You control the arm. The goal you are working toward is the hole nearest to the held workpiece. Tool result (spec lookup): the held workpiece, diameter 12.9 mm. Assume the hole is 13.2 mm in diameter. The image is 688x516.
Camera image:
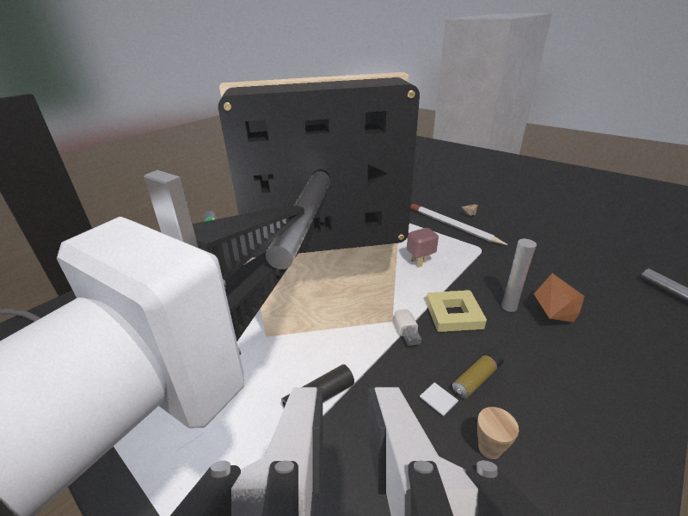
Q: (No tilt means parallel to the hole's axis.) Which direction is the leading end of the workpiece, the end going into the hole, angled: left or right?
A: right

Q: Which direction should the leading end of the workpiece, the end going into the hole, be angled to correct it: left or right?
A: left

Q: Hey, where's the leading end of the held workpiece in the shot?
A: (320, 180)

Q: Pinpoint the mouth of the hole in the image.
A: (320, 179)

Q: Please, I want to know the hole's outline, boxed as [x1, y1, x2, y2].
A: [310, 169, 330, 188]

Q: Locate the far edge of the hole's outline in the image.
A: (322, 188)

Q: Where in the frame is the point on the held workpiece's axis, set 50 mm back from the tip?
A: (300, 217)

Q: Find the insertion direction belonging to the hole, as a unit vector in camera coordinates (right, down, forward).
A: [-0.13, -0.54, 0.83]

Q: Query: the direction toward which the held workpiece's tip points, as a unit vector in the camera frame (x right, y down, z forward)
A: [0.18, -0.55, 0.81]

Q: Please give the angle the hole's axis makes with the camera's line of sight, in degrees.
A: 22.5°

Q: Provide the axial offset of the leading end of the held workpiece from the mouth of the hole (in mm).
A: 2 mm

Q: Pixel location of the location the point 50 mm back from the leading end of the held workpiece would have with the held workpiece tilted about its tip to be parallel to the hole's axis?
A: (330, 216)

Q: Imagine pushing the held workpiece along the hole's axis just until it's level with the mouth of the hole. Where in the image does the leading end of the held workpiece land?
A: (320, 179)
